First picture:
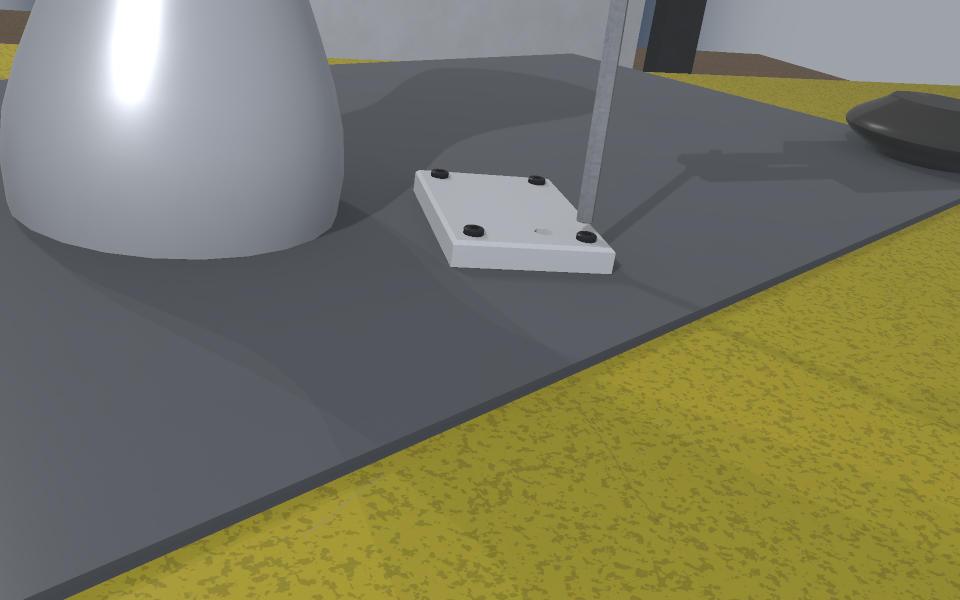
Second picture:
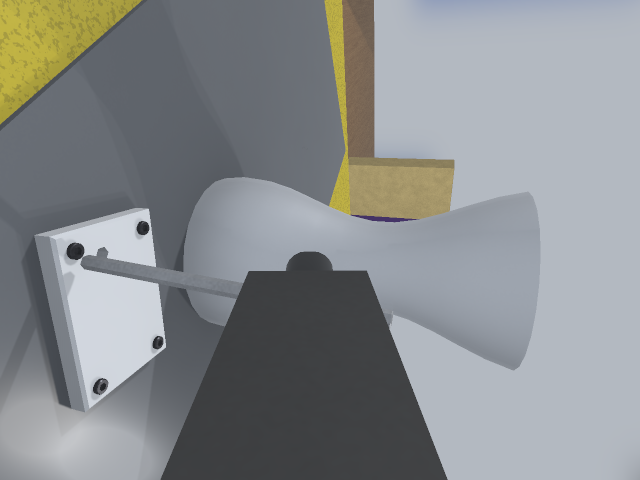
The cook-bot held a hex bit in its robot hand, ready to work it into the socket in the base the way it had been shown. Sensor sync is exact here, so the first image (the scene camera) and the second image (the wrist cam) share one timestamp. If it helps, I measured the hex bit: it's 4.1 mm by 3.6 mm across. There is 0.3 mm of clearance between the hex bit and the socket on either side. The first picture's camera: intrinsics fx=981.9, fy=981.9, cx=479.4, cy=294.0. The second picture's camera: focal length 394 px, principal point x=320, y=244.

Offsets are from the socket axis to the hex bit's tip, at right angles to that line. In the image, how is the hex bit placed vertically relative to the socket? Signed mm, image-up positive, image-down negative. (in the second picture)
-2.7 mm
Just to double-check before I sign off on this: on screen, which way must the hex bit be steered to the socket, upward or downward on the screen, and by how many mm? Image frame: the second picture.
Upward, 2.7 mm
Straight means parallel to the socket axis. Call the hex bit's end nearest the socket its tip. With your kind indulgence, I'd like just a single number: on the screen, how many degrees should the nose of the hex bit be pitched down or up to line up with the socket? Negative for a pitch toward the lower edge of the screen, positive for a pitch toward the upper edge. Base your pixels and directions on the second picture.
-3°
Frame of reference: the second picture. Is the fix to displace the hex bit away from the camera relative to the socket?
Yes
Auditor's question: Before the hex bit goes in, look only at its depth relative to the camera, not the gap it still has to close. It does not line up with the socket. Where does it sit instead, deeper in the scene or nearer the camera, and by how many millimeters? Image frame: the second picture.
Nearer the camera, 8.7 mm
